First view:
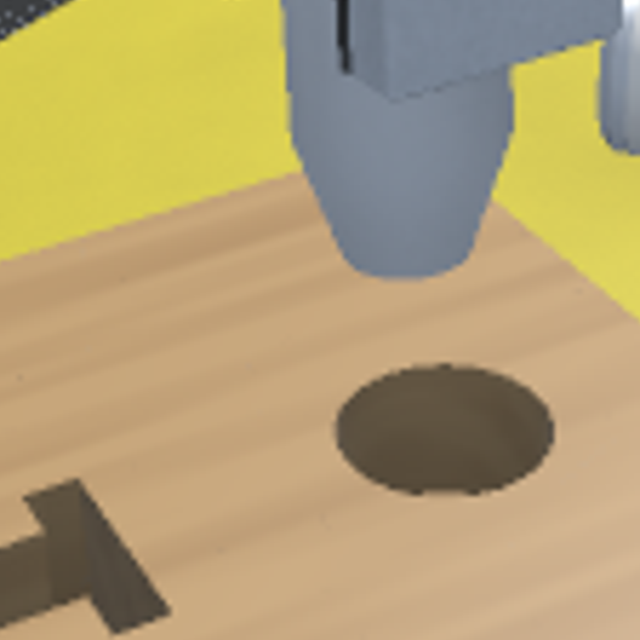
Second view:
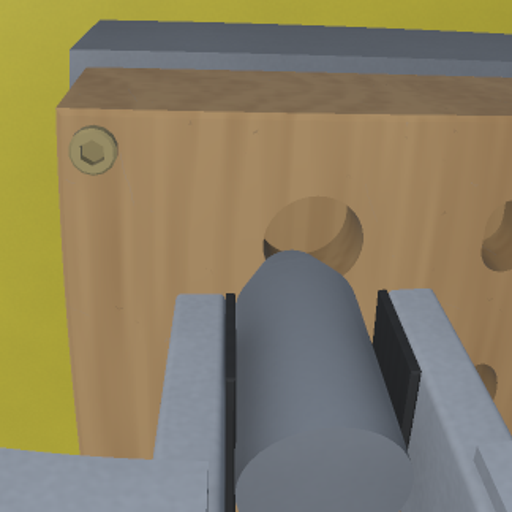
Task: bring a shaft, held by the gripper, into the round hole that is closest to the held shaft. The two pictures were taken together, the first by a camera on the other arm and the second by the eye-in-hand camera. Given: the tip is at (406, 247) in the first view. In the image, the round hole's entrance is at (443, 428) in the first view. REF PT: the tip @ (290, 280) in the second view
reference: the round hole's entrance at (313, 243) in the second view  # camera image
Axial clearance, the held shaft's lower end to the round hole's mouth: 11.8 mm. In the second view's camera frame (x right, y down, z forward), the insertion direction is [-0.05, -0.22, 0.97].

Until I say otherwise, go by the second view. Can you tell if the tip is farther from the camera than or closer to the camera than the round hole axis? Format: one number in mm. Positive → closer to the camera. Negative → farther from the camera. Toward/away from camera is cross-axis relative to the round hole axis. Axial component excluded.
+2
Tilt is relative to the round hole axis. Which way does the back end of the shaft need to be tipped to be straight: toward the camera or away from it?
The back end needs to be tipped away from the camera.
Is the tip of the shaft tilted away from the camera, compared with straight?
Yes
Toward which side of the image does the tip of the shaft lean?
Right
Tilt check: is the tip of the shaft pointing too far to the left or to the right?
right
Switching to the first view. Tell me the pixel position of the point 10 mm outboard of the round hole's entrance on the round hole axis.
(441, 307)
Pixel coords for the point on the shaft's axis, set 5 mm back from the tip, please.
(403, 182)
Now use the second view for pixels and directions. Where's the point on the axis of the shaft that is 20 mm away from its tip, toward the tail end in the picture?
(305, 368)
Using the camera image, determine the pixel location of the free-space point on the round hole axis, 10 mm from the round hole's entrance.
(326, 275)
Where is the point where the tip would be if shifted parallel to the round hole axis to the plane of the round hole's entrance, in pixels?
(279, 241)
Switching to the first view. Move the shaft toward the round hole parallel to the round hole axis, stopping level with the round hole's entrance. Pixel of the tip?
(410, 388)
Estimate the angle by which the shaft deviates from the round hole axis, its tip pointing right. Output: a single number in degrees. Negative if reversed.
+1
